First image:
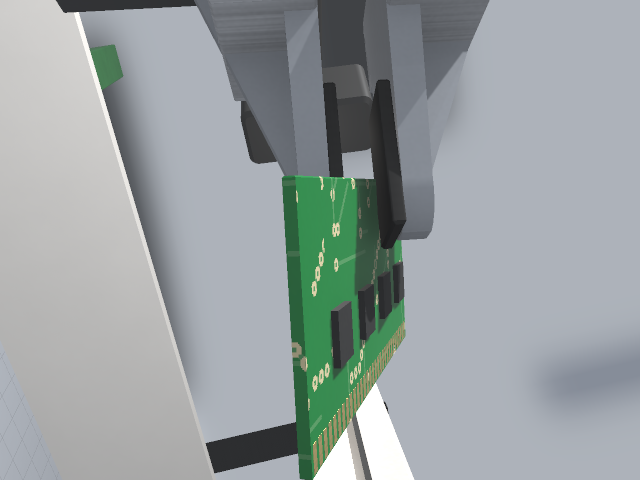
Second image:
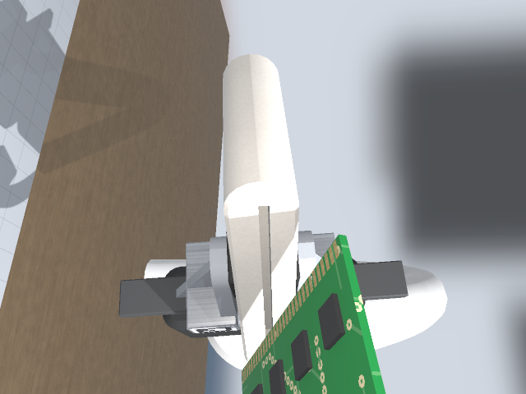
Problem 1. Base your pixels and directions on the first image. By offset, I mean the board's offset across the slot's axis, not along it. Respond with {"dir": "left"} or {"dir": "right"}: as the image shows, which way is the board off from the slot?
{"dir": "right"}
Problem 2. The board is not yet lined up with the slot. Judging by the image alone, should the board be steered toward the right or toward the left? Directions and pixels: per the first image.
Toward the left
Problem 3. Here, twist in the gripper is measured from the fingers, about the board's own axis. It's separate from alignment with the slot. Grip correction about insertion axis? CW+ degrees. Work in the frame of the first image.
-20°
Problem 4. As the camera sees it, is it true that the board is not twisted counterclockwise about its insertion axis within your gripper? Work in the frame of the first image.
Yes
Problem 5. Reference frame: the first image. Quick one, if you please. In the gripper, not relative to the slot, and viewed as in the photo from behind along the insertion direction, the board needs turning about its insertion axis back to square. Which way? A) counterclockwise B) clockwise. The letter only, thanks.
A
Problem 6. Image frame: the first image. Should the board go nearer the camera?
Yes
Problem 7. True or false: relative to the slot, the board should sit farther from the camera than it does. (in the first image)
False
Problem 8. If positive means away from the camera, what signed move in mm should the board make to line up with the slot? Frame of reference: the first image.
-1.2 mm
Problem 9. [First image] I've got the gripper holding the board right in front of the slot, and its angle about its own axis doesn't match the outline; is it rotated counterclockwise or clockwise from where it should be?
It's rotated 20° clockwise from where it should be.
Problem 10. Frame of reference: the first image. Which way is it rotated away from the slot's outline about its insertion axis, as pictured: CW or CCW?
CW
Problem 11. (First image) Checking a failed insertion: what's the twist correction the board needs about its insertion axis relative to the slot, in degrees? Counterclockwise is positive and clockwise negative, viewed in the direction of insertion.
20°
